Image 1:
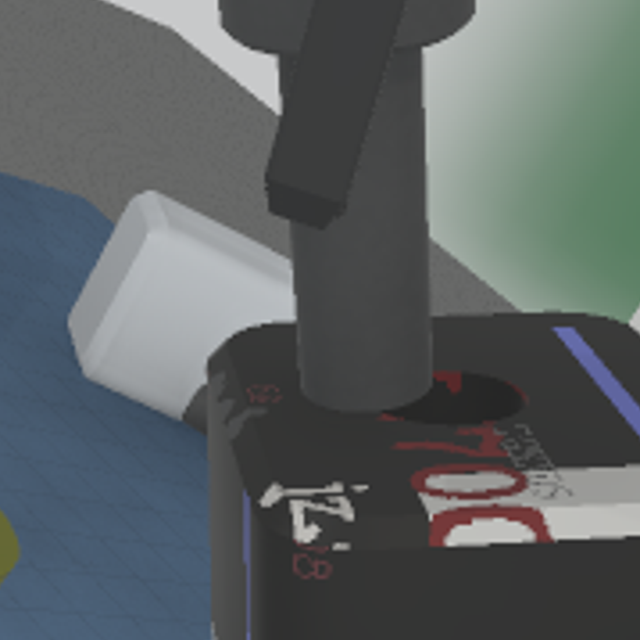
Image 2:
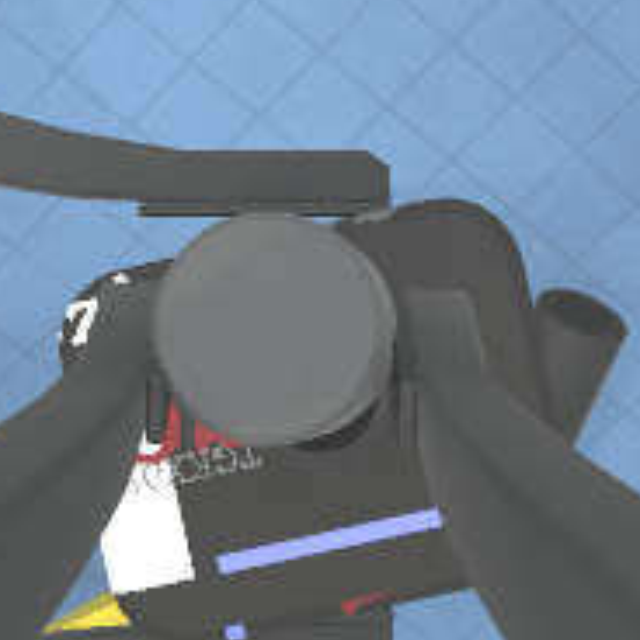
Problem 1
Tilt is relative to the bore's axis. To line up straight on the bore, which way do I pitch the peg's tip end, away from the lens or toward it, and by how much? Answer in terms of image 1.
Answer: Toward the lens, 7°
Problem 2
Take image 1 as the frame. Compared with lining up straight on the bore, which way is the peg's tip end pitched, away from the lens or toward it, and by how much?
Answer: Away from the lens, 7°
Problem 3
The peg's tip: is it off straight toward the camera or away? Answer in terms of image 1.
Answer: Away, by 7°.
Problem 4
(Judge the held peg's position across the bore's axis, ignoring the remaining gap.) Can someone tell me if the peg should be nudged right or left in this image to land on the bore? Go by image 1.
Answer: It should be nudged right.
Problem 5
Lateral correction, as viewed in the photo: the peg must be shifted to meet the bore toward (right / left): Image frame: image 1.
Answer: Right
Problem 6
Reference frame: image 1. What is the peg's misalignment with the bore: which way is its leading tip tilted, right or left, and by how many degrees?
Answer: Right, 3 degrees
